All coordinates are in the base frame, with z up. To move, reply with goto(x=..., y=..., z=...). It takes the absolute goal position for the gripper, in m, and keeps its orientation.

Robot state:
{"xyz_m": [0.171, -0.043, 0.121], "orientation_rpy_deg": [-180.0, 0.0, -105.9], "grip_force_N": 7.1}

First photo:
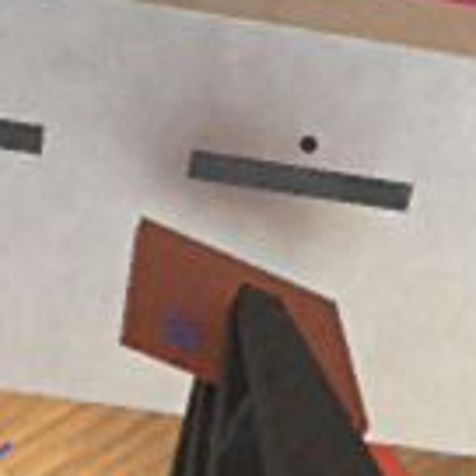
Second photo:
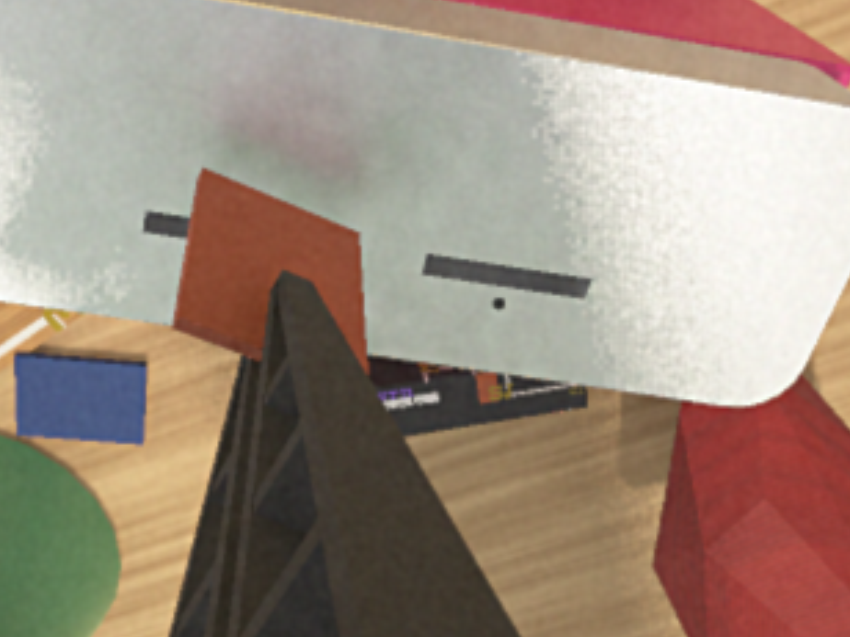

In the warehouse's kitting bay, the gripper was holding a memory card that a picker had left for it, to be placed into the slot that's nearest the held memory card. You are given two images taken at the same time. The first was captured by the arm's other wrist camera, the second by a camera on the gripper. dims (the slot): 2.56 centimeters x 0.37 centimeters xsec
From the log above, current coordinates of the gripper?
[0.171, -0.043, 0.121]
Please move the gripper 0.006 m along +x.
goto(x=0.177, y=-0.043, z=0.121)
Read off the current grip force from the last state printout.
7.1 N
